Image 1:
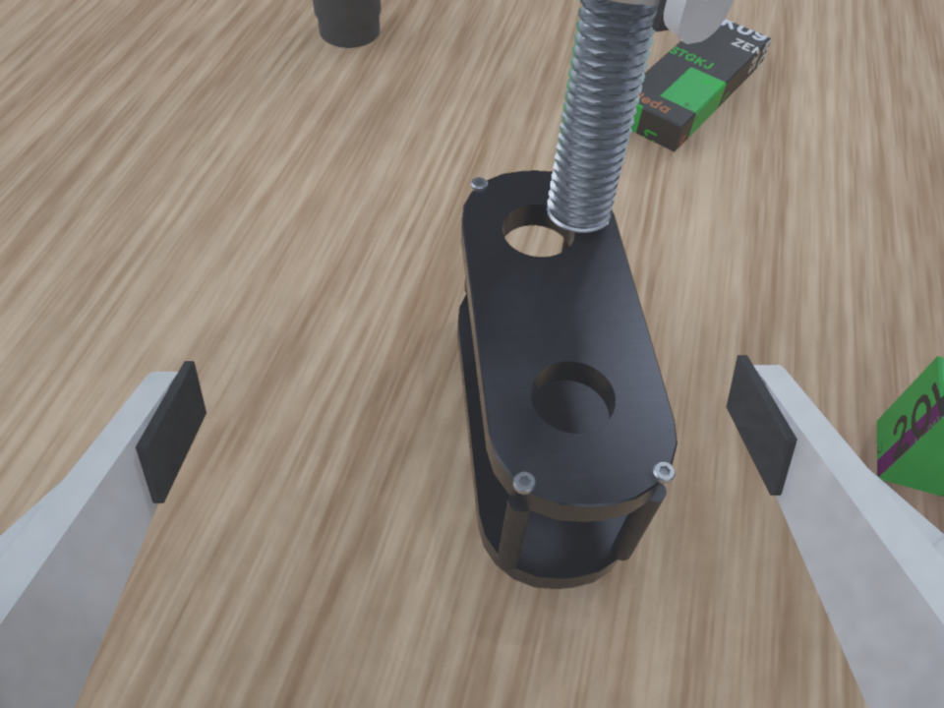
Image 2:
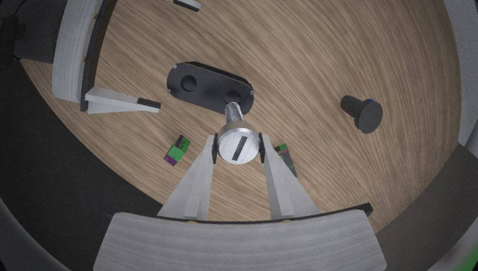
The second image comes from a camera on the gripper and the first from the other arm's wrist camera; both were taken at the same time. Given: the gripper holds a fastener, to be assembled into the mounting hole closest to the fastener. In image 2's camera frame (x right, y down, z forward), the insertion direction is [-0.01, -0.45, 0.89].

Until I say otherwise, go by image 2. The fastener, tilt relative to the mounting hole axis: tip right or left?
Left
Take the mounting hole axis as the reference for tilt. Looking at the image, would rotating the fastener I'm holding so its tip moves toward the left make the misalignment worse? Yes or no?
Yes
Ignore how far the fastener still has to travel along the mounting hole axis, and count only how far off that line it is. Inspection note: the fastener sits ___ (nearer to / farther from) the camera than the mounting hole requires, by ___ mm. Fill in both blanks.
Farther from, 10.9 mm
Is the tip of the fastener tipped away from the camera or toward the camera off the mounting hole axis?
Toward
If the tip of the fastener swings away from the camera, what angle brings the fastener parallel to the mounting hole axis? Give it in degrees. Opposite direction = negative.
+3
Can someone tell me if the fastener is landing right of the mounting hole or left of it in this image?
It's landing right of it.
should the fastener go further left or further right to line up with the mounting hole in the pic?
further left
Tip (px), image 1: [578, 214]
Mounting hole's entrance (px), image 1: [538, 229]
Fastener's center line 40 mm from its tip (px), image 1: [609, 58]
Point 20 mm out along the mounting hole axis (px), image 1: [548, 165]
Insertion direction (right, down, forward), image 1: [-0.04, 0.58, 0.81]
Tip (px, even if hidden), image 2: [232, 108]
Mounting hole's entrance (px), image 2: [232, 98]
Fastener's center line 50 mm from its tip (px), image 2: [236, 133]
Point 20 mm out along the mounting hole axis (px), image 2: [232, 104]
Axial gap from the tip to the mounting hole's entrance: 0.9 mm
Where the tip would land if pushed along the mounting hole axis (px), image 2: [232, 108]
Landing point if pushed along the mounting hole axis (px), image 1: [577, 217]
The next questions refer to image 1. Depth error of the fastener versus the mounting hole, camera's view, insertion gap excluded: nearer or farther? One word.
farther
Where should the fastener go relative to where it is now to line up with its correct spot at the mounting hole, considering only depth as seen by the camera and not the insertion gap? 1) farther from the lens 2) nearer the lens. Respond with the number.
2
